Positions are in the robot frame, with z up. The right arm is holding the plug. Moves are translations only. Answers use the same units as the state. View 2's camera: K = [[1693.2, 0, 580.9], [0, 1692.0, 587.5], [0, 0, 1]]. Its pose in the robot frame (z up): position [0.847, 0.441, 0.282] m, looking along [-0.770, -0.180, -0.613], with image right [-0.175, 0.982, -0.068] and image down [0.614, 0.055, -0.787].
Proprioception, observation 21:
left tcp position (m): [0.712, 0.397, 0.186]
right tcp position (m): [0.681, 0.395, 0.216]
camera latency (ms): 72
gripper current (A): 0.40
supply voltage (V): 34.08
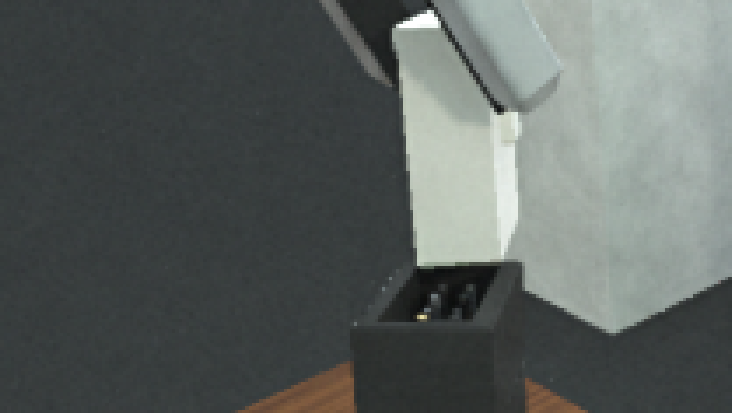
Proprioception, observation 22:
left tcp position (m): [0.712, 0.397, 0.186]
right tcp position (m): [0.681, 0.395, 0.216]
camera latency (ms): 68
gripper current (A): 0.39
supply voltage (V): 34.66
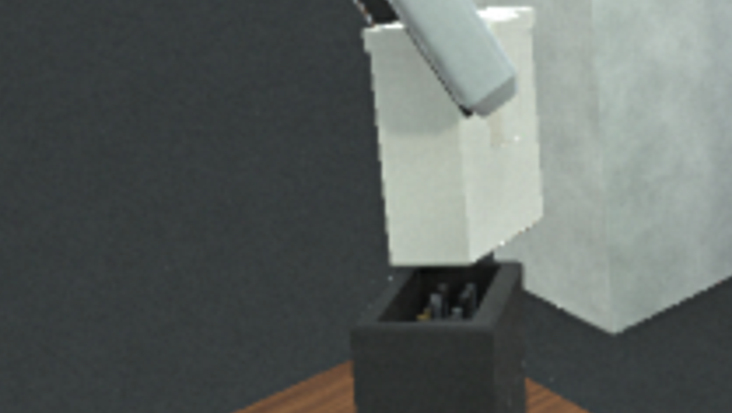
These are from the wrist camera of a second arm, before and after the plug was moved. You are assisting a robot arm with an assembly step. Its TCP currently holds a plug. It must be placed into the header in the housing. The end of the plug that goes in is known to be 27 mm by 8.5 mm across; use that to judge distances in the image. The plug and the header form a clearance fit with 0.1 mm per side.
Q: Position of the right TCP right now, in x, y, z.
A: [0.681, 0.395, 0.216]
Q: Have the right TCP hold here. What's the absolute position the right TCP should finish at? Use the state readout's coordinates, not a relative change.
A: [0.681, 0.395, 0.216]
